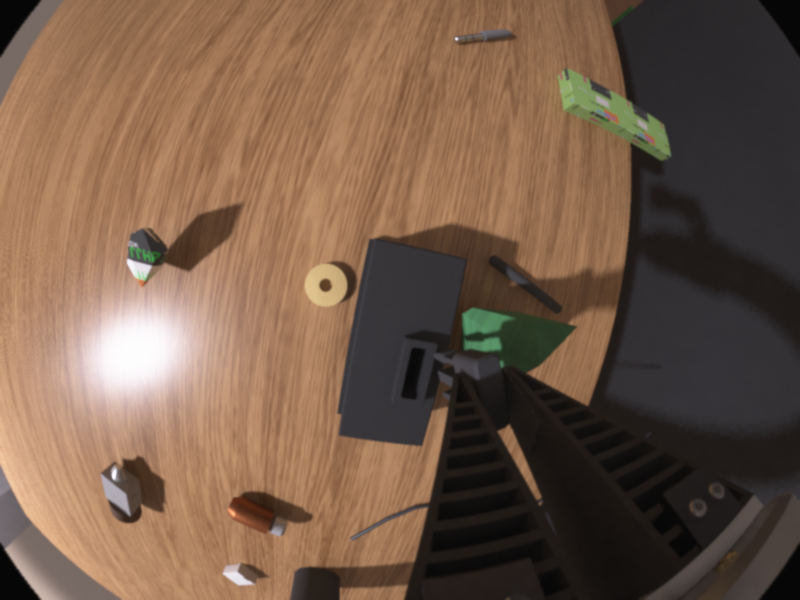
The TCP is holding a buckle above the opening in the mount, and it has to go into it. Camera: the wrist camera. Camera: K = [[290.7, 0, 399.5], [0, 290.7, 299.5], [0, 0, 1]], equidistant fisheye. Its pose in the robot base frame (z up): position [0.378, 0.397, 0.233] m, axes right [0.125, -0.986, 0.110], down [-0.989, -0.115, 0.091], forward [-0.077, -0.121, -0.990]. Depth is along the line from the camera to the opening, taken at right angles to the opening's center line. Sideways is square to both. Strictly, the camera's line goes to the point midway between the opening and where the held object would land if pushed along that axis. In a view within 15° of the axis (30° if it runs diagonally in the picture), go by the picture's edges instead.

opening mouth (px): [414, 374]
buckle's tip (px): [445, 373]
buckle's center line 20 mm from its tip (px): [462, 381]
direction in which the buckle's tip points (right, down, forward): [-0.22, 0.06, 0.97]
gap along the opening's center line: 2.0 mm
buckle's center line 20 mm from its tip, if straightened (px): [457, 387]
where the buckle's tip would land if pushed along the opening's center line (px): [444, 371]

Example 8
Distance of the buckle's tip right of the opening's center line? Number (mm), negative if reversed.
13.4

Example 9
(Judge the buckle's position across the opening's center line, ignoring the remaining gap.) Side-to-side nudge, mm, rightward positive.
-13.4 mm

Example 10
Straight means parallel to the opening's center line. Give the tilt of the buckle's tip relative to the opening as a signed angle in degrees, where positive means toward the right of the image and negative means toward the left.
-10.0°

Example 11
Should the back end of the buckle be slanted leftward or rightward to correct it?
It should be slanted leftward.

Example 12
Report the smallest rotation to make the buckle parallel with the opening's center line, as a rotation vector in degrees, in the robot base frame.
[-6, -9, 0]

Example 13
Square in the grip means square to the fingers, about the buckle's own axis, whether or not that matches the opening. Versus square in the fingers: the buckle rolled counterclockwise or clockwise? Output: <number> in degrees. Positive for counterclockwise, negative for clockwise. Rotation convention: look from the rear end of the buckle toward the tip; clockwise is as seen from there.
10.6

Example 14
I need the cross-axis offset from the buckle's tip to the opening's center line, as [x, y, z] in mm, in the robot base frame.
[-2.4, 15.2, 0.0]

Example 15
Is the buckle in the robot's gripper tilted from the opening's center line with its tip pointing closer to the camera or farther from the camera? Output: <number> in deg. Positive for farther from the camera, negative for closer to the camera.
3.8

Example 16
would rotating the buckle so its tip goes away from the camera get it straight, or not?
no

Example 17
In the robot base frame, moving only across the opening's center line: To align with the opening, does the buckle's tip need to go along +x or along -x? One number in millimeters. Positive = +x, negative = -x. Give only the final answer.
-2.4

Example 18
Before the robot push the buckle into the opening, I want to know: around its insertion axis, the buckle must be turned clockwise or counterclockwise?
Clockwise

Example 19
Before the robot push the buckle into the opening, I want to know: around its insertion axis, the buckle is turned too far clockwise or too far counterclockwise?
Too far counterclockwise
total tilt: 10.7 degrees
